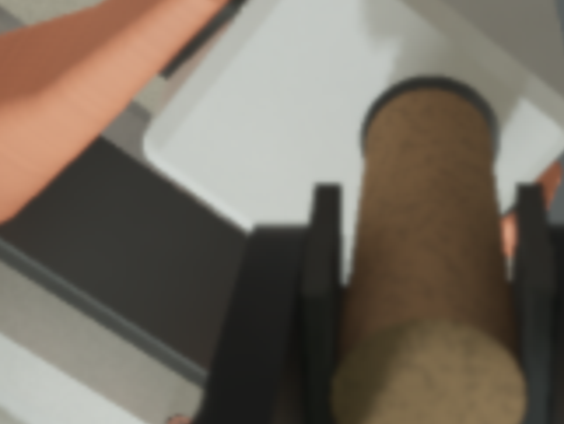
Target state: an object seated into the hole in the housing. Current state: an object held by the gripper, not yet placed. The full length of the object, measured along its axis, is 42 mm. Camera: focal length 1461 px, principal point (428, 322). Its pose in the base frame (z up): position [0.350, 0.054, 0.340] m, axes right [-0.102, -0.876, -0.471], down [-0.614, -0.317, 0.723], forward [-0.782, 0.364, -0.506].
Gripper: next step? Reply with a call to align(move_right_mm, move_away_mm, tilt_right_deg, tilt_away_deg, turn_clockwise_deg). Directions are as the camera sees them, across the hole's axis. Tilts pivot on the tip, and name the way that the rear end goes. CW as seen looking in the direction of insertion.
align(0.1, 0.0, 0, 0, 0)

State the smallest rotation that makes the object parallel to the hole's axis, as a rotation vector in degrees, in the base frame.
[0, 0, 0]

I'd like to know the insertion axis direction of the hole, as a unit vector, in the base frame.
[-0.34, 0.48, -0.81]

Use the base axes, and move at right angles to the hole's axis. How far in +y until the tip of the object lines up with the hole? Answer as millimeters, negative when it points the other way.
0

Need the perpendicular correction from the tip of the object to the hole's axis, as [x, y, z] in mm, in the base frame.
[0.0, -0.1, -0.1]

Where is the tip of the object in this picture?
(429, 147)

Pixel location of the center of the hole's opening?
(430, 141)

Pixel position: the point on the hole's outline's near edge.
(430, 74)

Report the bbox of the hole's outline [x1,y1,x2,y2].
[359, 74, 501, 204]

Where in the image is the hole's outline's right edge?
(501, 141)

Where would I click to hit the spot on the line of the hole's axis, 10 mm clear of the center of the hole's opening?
(430, 188)

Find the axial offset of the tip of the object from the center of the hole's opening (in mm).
1 mm

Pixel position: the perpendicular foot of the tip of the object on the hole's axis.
(430, 147)

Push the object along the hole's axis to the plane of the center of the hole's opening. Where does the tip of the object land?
(429, 141)
